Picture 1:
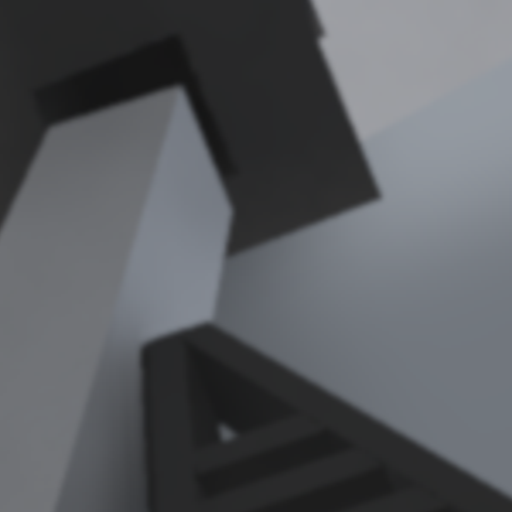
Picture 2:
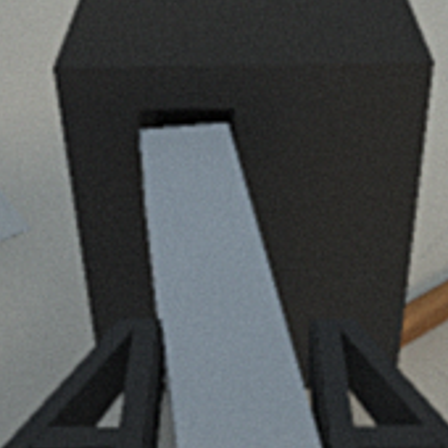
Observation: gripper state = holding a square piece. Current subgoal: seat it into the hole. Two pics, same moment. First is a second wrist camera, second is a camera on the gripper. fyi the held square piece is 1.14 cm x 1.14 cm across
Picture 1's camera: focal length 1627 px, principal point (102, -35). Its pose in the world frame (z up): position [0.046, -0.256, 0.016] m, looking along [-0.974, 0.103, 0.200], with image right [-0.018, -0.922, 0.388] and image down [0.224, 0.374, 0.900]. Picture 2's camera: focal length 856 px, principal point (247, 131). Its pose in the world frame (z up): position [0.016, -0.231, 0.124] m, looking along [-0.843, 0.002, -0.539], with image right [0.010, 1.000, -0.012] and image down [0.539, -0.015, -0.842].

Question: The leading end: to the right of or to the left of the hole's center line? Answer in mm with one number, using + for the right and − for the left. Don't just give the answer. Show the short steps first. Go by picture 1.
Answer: Leading end at (141, 167), hole at (134, 132)
Gap along the axis ≈ 4.9 mm
Pushed straight in, it lands at (141, 147)
Its miss has a component of 6.8 px to the right
Scale that way ≈ 11.92 px/mm
Offset = 6.8 / 11.92 = 0.6 mm
Final answer: 0.6
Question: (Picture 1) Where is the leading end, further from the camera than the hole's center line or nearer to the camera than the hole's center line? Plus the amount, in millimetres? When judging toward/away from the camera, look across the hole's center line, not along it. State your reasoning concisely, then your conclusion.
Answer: Picture 1: leading end at (141, 167), hole at (134, 132)
Picture 2: leading end at (185, 161), hole at (187, 150)
Let g be the gap along the axis, d the offset away from picture 1's camera, and s the offset to the right in picture 1
s ≈ 0.6 mm
In picture 1 it looks 2.8 mm out along the axis: 0.32 g + 0.95 d - 0.01 s = 2.8
In picture 2 it looks 1.5 mm out along the axis: 0.56 g - 0.8 d - 0.21 s = 1.5
Solving: g = 4.8 mm, d = 1.3 mm
Final answer: Further, 1.3 mm
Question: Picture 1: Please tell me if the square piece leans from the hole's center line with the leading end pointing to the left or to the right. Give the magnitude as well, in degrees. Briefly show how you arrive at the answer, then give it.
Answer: Leading end at (141, 167)
30 mm back along its center line: (79, 361)
If it were straight, that would be at (144, 330)
The difference has a component of 65.3 px to the left
At about 15.78 px/mm, that's 65.3 / 15.78 = 4.1 mm
Its back end leans asin(4.1 / 30) = 8° that way, so its leading end points to the right
Final answer: Right, 8°
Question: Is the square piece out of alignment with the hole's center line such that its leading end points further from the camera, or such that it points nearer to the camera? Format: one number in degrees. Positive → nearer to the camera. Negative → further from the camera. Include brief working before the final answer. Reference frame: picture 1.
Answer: Leading end at (141, 167)
30 mm back along its center line: (79, 361)
If it were straight, that would be at (144, 330)
The difference has a component of 33.1 px further from the camera
At about 14.55 px/mm, that's 33.1 / 14.55 = 2.3 mm
Its back end leans asin(2.3 / 30) = 4° that way, so its leading end points nearer to the camera
Final answer: 4
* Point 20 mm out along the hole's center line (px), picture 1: (134, 222)
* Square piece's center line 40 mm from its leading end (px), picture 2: (229, 389)
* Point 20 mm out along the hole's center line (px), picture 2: (179, 242)
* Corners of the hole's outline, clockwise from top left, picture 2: (137, 111), (233, 109), (235, 187), (144, 188)
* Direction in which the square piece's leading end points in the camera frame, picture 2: [-0.17, -0.51, 0.84]
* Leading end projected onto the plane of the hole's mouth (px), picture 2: (186, 141)
